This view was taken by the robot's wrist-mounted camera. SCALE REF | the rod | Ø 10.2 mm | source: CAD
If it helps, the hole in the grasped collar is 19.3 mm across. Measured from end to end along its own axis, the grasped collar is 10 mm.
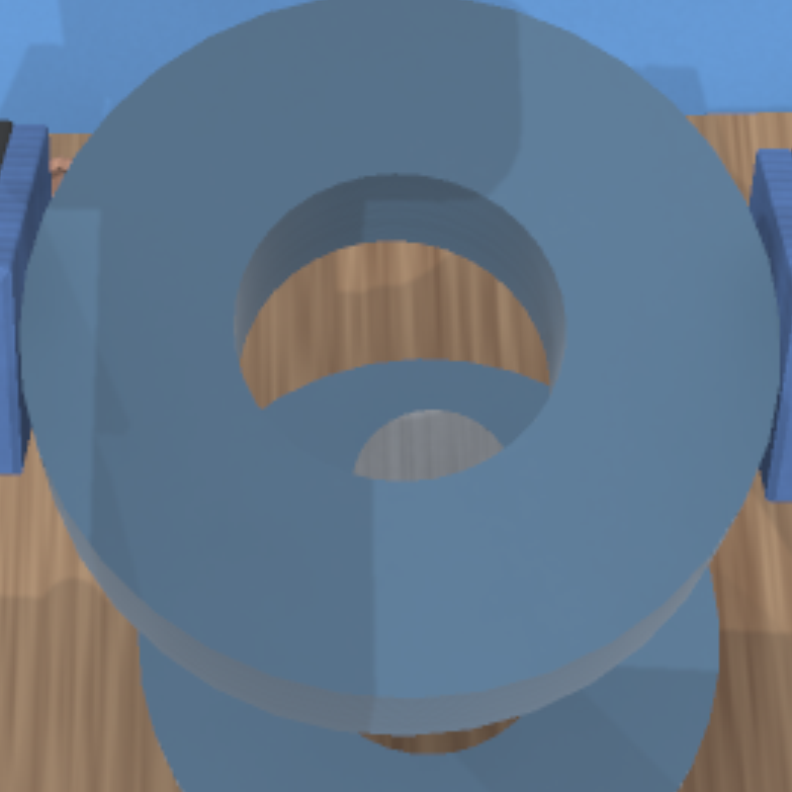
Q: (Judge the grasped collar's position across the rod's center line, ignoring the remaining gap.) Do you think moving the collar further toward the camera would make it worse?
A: No
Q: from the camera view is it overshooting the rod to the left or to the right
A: to the left
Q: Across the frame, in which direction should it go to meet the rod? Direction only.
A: right
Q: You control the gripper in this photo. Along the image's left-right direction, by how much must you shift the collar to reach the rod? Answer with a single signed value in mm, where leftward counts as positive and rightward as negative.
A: -3 mm
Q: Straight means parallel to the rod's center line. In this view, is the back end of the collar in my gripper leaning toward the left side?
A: No
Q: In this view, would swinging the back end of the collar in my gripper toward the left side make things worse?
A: No
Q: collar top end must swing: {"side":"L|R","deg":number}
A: {"side":"L","deg":2}
